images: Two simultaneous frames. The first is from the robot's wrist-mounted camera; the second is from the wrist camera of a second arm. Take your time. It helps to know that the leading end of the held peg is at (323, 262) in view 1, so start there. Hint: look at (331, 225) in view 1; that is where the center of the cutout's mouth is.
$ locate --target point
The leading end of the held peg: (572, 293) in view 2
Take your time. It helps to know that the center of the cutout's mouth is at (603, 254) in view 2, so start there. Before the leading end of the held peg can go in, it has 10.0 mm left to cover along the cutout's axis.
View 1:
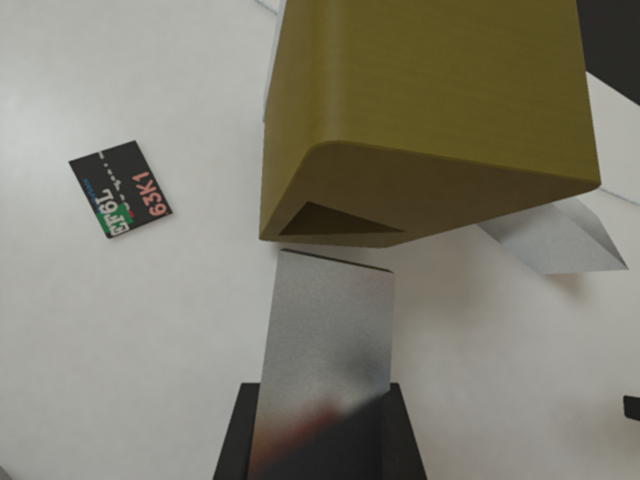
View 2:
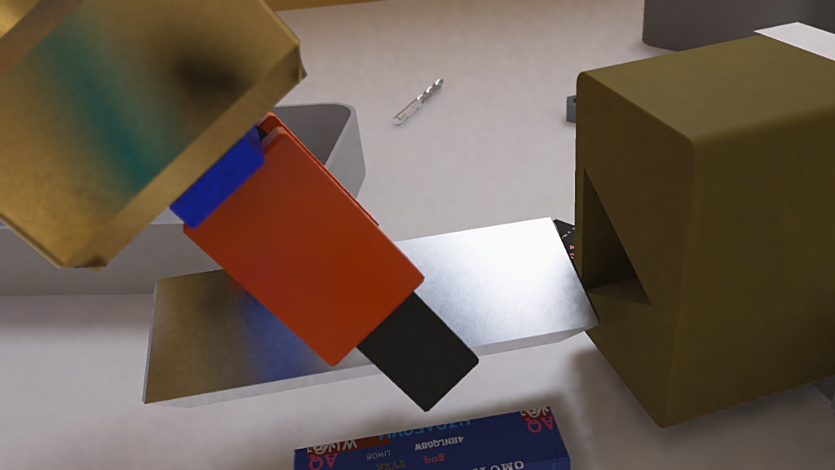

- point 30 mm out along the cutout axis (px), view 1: (330, 330)
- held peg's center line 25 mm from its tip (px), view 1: (314, 342)
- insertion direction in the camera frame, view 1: [0.02, -0.99, 0.17]
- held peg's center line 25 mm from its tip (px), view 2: (488, 307)
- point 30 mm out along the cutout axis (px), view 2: (505, 279)
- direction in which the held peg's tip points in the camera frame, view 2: [0.98, -0.15, 0.11]
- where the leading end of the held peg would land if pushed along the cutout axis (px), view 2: (603, 285)
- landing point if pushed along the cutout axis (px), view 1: (323, 232)
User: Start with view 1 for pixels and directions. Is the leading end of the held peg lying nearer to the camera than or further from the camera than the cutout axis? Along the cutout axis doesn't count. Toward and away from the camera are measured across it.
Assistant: further
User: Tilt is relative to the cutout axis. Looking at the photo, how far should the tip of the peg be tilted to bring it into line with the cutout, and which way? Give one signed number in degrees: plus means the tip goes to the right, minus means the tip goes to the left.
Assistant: -5°
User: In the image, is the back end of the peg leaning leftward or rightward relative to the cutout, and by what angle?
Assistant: Leftward, 5°
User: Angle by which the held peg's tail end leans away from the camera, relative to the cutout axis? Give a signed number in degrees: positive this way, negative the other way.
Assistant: -3
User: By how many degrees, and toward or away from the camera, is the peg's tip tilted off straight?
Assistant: 3 degrees, away from the camera.
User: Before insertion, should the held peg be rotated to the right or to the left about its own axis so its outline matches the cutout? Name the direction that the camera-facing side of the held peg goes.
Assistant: right
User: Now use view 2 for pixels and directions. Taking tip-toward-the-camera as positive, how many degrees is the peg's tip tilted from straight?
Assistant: 3 degrees
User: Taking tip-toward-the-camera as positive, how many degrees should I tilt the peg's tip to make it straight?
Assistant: -3 degrees
